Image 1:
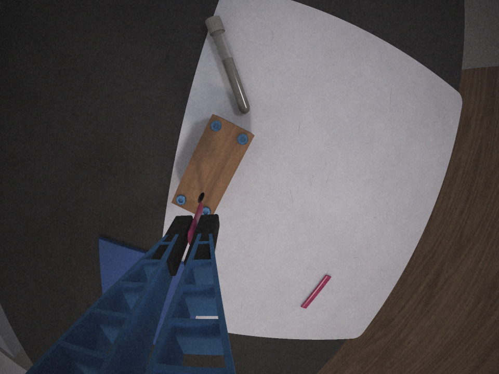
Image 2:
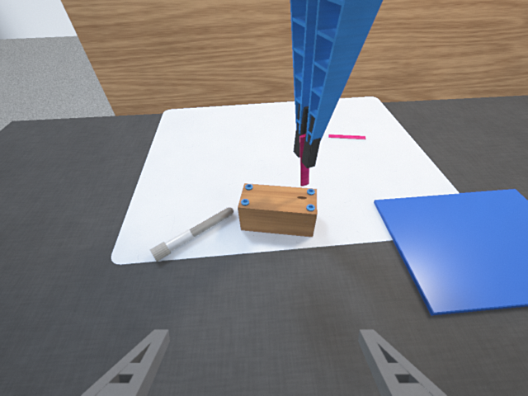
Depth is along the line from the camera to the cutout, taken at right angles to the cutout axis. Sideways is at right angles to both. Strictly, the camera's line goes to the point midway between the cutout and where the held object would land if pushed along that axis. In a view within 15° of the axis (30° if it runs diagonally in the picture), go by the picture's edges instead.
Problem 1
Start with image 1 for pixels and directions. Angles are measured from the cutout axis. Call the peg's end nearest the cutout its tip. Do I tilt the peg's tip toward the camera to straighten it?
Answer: Yes.
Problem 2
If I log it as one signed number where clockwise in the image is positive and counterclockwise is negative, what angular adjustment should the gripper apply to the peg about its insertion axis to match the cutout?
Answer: 27°
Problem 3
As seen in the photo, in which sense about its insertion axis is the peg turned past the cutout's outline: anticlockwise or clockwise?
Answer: anticlockwise
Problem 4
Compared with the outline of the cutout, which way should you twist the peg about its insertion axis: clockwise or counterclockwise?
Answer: Twist it clockwise.
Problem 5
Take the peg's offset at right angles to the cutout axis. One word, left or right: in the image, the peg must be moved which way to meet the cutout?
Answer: left
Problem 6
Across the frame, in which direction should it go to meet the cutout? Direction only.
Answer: left
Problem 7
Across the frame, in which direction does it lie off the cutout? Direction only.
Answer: right
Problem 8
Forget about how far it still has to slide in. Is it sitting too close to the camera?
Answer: No
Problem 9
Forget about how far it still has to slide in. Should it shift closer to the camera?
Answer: Yes
